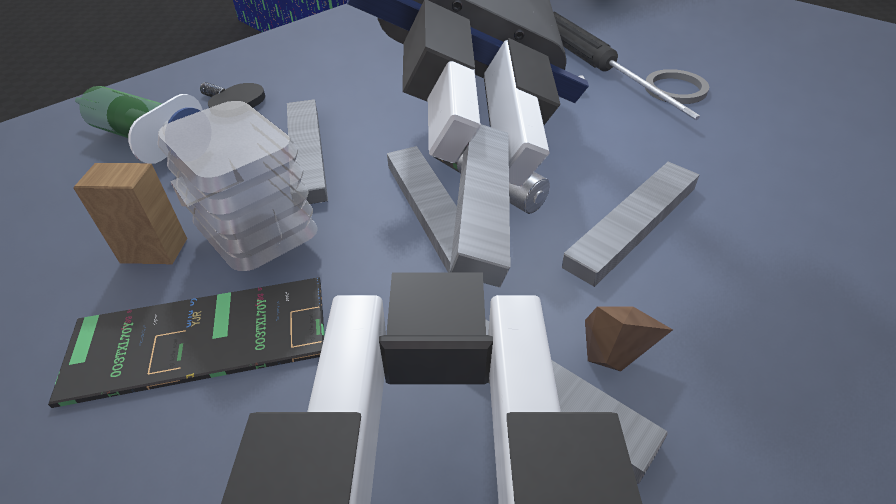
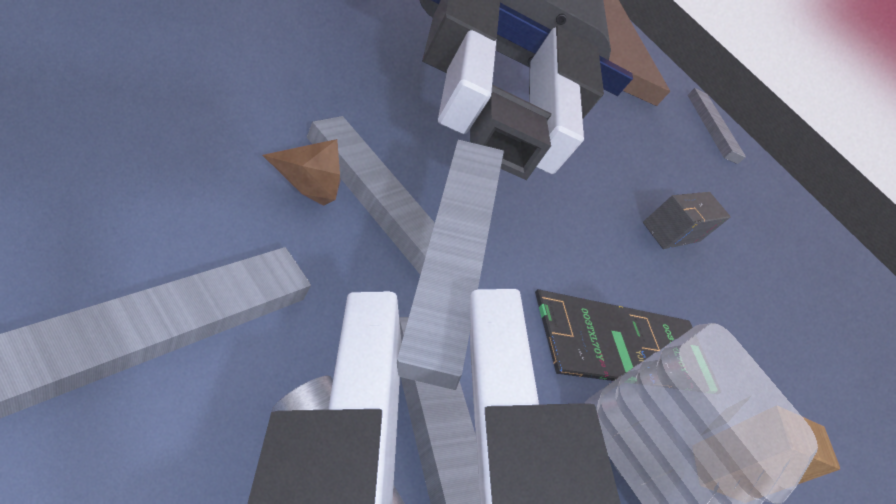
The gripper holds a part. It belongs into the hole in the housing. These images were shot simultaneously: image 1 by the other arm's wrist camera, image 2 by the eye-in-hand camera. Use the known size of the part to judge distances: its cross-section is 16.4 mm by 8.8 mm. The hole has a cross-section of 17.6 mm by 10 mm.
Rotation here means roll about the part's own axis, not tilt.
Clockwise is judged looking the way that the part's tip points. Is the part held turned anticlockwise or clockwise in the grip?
Clockwise

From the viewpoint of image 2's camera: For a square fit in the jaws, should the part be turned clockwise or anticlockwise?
Anticlockwise

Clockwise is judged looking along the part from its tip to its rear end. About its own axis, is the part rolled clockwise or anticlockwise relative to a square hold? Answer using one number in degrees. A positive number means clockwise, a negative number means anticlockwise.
-9

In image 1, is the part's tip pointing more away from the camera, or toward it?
Toward

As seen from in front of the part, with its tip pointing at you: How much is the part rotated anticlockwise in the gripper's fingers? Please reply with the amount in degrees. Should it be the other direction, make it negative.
9
